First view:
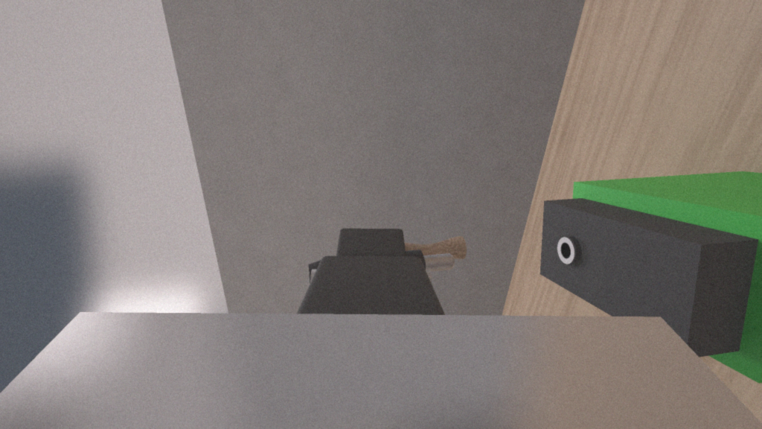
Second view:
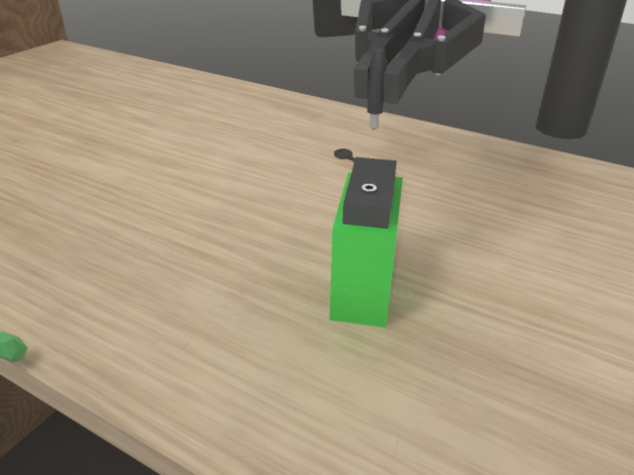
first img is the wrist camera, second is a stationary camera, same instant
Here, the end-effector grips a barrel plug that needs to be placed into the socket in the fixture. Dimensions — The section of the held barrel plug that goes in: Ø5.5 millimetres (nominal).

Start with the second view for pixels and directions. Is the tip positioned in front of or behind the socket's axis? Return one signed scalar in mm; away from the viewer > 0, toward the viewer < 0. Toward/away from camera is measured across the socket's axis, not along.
-0.1
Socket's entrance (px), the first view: [565, 250]
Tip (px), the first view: [452, 261]
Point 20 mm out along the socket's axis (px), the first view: [513, 255]
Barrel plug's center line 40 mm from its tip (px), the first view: [333, 271]
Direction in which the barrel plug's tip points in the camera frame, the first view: [0.98, -0.07, 0.16]
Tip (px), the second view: [373, 128]
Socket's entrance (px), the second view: [369, 187]
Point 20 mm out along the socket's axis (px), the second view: [371, 160]
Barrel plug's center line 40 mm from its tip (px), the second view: [378, 63]
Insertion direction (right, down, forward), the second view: [-0.01, 0.82, 0.58]
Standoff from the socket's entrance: 42.1 mm
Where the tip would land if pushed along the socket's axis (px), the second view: [369, 187]
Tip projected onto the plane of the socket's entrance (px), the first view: [565, 250]

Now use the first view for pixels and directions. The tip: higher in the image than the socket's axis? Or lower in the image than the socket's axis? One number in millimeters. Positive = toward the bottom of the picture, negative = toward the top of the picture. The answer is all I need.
0.1
